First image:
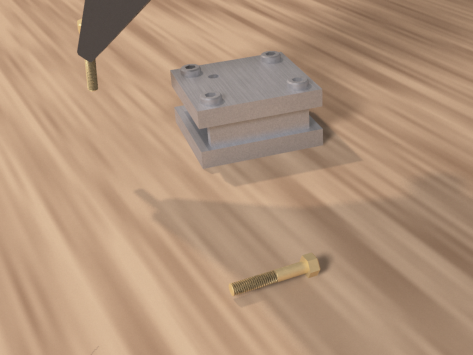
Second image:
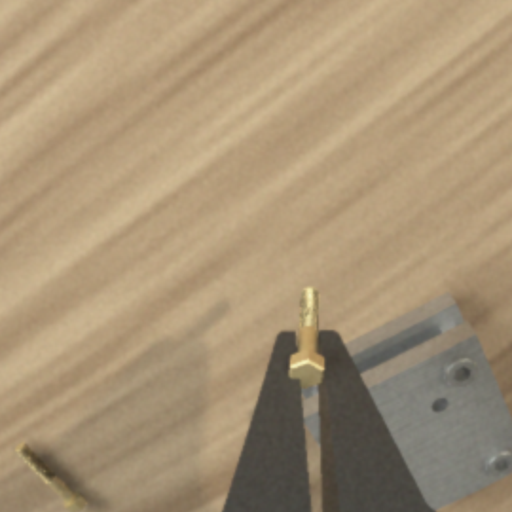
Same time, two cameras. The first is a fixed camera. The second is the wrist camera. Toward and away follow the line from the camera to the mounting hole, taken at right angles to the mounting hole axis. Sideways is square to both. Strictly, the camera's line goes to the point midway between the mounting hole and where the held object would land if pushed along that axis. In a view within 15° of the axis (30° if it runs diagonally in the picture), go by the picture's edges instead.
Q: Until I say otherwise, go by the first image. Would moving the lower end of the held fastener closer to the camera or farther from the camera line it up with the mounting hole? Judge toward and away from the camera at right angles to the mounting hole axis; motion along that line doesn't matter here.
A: Farther
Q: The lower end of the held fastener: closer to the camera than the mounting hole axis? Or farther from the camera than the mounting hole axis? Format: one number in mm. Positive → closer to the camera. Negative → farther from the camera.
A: 16.6
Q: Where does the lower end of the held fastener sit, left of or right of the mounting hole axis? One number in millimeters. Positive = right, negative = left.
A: -35.6
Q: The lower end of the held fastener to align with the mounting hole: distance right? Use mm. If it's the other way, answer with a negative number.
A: 35.6
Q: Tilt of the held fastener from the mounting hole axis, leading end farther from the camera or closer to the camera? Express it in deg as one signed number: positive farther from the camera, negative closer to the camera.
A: 10
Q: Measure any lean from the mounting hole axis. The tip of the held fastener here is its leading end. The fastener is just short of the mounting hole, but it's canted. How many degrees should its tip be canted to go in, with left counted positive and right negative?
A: -4°
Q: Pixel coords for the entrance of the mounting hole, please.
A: (213, 76)
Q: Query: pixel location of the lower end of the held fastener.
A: (92, 88)
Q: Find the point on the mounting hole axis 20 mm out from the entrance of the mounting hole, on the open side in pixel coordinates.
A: (208, 13)
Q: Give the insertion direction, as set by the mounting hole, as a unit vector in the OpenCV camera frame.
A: [0.06, 0.88, 0.48]
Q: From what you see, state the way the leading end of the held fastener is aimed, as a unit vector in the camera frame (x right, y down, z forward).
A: [-0.03, 0.79, 0.61]
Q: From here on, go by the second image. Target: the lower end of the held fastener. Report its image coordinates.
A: (310, 294)
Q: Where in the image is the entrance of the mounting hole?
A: (440, 405)
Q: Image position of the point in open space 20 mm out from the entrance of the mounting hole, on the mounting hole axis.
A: (470, 469)
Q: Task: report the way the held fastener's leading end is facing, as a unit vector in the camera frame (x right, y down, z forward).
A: [0.14, -0.33, 0.93]
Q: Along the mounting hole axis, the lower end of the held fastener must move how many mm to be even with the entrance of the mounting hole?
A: 6.7 mm
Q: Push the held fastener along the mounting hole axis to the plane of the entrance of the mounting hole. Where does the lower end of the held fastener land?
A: (305, 276)
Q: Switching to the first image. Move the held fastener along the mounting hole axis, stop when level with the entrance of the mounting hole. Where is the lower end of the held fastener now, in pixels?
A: (96, 110)
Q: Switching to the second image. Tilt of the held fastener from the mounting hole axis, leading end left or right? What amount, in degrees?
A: Right, 10°
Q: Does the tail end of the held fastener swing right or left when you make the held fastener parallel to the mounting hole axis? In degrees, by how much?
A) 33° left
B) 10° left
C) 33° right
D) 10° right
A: D
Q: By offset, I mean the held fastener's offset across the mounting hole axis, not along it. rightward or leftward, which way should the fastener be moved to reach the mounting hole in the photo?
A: rightward
